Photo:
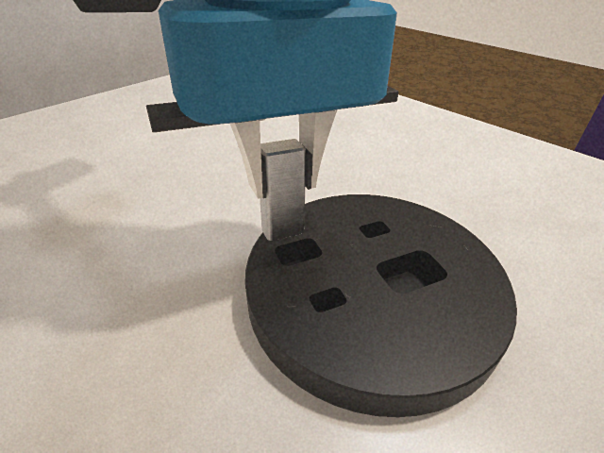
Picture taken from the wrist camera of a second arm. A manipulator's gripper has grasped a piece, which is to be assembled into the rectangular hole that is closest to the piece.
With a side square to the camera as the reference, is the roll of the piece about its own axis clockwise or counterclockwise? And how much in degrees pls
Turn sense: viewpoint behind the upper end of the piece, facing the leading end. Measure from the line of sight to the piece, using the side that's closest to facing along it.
19 degrees counterclockwise

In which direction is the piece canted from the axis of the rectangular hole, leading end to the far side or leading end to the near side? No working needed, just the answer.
near side

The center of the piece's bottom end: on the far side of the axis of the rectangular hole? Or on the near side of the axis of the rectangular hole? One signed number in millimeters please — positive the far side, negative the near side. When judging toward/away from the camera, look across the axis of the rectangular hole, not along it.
5.1

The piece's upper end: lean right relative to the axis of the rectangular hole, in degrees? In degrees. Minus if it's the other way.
0

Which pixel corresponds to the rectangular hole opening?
[298, 251]

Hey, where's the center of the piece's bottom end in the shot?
[283, 231]

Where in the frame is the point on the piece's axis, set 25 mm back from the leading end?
[282, 196]

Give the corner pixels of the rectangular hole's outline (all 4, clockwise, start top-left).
[272, 247], [311, 236], [324, 255], [283, 267]

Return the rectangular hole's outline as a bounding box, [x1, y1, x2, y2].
[272, 236, 324, 267]

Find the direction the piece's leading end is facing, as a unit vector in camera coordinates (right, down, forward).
[-0.01, 0.82, 0.57]

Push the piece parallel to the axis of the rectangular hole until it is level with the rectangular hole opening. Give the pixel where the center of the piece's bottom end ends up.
[283, 246]
